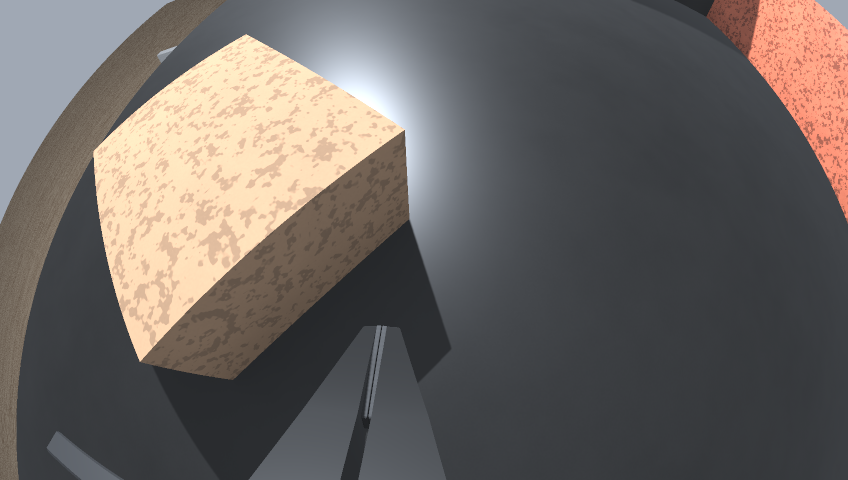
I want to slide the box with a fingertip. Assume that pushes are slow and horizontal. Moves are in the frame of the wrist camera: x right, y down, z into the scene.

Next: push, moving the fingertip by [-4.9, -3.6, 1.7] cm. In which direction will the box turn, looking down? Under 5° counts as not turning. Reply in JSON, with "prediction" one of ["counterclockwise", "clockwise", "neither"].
{"prediction": "neither"}

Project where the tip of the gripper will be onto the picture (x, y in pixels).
[246, 204]

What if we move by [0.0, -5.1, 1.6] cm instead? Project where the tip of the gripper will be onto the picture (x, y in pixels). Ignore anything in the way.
[388, 151]
